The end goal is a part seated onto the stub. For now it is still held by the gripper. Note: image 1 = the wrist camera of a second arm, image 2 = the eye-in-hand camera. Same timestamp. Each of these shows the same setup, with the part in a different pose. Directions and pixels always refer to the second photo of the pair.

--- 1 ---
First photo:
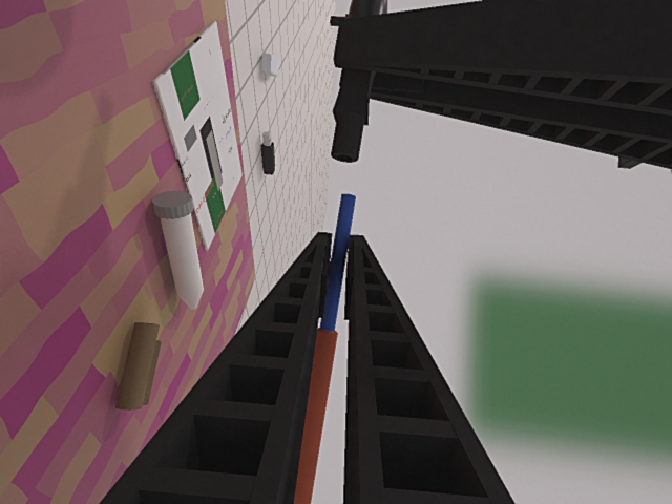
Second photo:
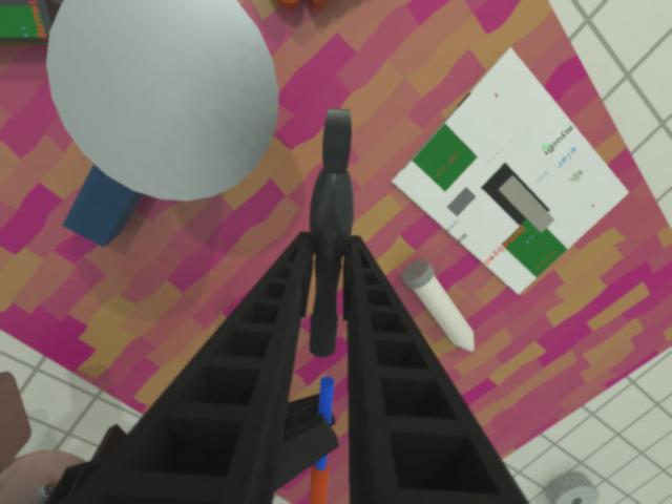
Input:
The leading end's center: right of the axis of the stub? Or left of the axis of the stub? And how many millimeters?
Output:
left, 2.8 mm
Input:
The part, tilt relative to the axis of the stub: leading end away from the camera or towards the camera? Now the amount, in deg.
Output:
0°
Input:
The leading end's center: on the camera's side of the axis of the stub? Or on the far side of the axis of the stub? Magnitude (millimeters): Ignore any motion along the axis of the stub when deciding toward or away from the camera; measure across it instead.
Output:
far side, 3.1 mm
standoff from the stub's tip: 12.0 mm

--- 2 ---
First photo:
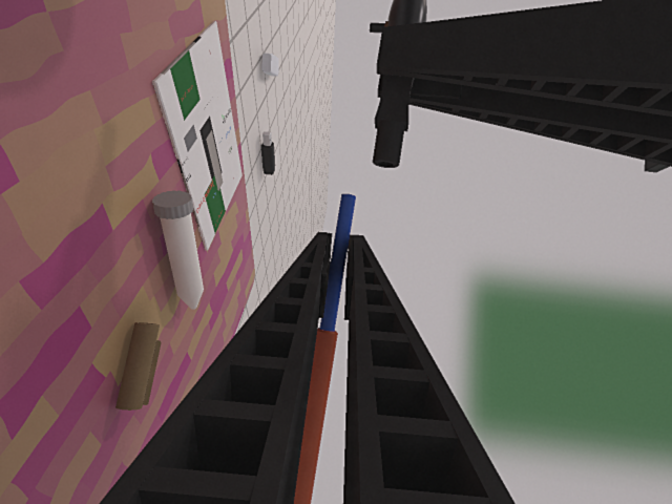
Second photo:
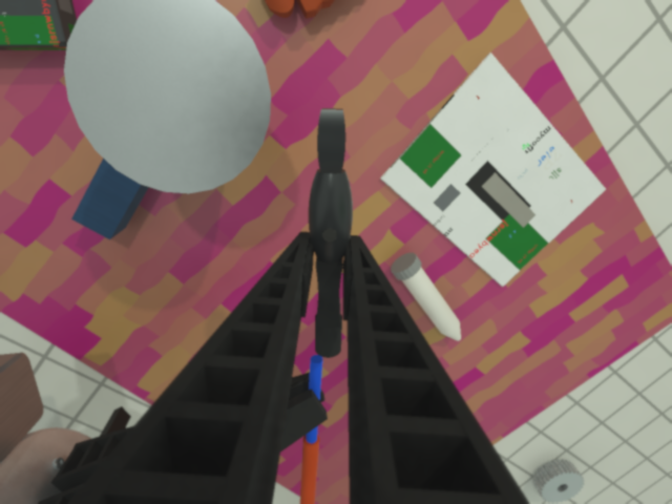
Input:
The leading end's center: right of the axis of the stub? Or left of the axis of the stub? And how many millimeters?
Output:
right, 4.1 mm
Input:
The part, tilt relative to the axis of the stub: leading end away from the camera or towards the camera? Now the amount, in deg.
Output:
0°
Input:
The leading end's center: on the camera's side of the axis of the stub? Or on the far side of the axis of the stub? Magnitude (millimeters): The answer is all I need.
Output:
camera's side, 10.4 mm
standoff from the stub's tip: 13.6 mm
